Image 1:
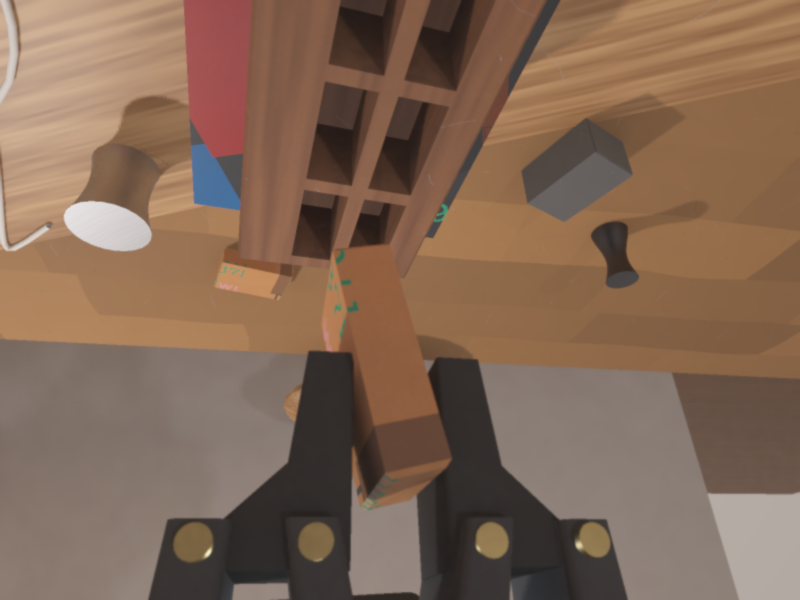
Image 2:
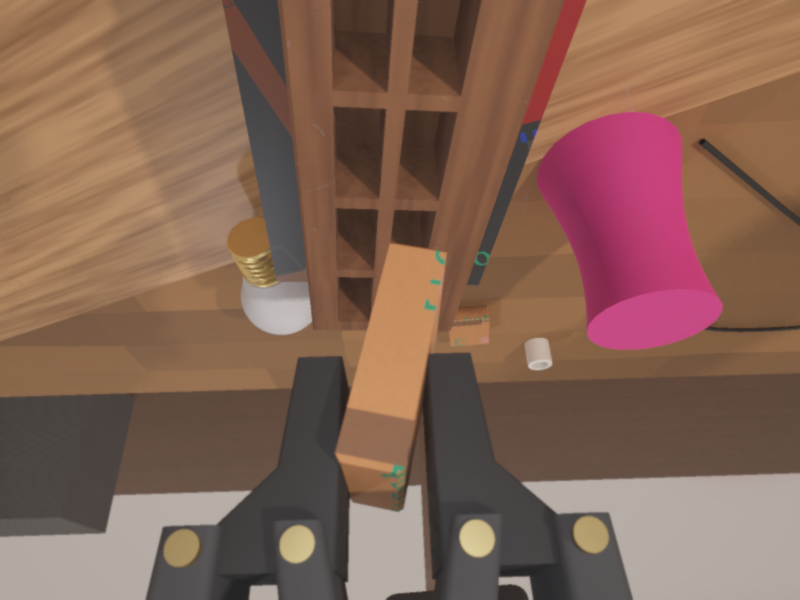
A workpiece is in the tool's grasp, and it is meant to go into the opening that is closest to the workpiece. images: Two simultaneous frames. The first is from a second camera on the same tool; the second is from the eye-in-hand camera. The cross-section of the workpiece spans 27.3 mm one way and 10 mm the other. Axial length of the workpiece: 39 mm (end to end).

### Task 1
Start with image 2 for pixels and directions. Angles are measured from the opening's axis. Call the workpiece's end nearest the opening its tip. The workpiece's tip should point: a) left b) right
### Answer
a

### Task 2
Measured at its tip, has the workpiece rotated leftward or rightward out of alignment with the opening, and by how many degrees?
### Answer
Rightward, 13°

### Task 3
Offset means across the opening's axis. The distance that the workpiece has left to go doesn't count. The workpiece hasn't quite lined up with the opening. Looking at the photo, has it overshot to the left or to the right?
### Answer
It has overshot to the left.

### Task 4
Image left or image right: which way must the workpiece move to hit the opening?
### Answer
Image right

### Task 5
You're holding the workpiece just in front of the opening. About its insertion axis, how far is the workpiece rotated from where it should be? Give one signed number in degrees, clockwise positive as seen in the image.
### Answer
-5°

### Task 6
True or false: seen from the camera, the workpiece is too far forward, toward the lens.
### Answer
True

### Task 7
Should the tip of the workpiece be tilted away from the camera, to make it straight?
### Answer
No
